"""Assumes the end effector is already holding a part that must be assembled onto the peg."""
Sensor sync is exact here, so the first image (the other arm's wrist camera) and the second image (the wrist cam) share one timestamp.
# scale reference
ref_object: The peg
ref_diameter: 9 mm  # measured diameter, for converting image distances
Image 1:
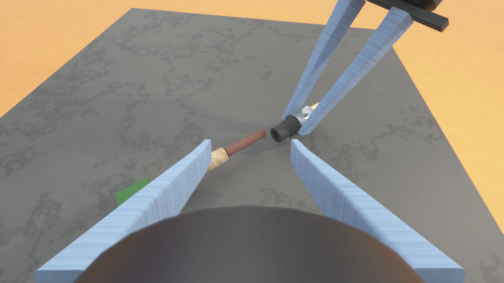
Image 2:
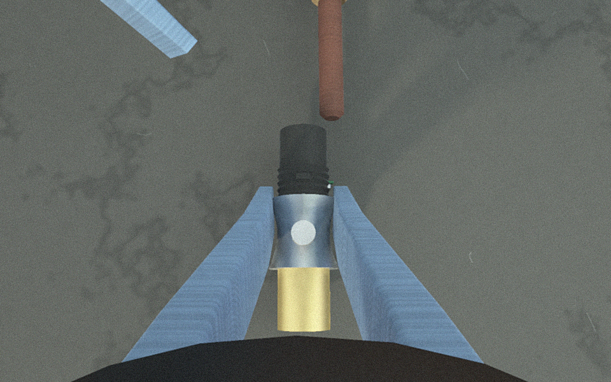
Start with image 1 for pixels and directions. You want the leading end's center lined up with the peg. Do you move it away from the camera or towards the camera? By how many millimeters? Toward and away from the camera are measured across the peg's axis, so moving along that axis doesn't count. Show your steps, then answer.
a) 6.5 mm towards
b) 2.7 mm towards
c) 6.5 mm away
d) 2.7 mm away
Image 1: leading end at (275, 135), peg at (264, 132)
Image 2: leading end at (303, 131), peg at (331, 118)
Let g be the gap along the axis, d the offset away from image 1's camera, and s the offset downward in image 1
s ≈ 8.3 mm
In image 1 it looks 7.9 mm out along the axis: 0.89 g - 0.45 d + 0.01 s = 7.9
In image 2 it looks 4.4 mm out along the axis: 0.94 g + 0.31 d + 0.15 s = 4.4
Solving: g = 5.5 mm, d = -6.5 mm
So: c

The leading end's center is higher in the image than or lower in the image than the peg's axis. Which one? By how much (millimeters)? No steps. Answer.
8.3 mm lower
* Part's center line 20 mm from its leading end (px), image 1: (290, 127)
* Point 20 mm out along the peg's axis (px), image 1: (279, 124)
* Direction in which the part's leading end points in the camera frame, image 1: [-0.81, 0.45, -0.37]
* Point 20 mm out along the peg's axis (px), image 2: (332, 172)
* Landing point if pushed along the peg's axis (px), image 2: (303, 117)
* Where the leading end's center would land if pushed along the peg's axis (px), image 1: (271, 137)
